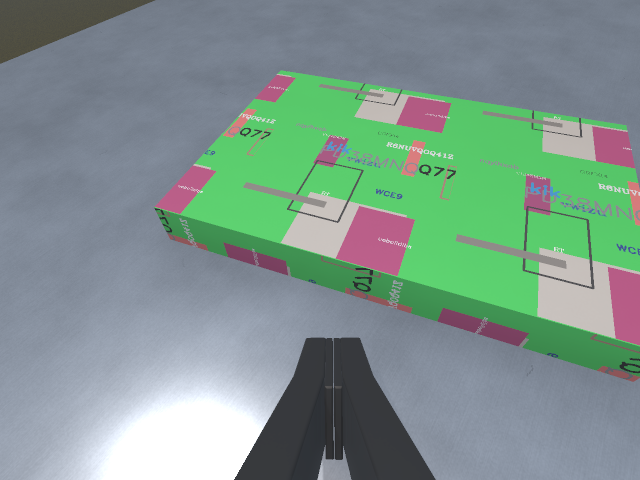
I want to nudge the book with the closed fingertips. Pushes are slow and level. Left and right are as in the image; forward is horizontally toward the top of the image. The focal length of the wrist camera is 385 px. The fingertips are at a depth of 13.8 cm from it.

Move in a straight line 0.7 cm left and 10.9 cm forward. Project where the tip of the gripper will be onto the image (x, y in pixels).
(315, 171)

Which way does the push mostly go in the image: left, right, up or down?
up

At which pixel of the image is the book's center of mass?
(405, 180)

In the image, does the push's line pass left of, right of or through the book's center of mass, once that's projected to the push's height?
Left of it

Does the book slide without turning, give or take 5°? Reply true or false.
false

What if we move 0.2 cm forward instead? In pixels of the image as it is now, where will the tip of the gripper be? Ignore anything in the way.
(333, 360)

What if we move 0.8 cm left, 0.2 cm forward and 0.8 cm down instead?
(311, 370)
